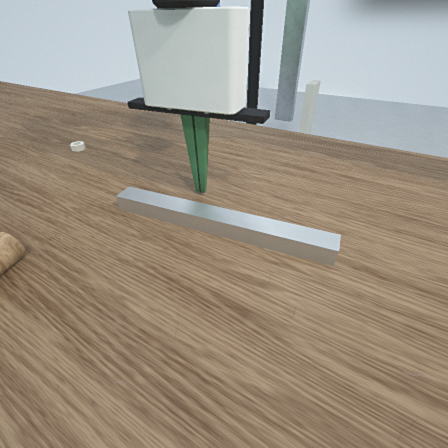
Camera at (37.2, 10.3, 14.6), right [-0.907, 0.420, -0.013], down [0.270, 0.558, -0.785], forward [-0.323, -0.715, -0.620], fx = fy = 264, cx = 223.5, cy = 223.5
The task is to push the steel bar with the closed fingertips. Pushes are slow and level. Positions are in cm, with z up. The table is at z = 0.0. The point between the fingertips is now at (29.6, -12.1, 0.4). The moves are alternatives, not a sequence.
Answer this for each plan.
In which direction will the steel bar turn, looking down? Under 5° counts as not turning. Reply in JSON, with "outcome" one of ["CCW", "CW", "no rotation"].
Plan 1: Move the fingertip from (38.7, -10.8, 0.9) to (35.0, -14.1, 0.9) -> {"outcome": "CW"}
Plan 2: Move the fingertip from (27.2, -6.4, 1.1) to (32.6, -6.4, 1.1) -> {"outcome": "no rotation"}
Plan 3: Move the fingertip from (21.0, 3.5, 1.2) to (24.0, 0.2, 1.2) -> {"outcome": "no rotation"}
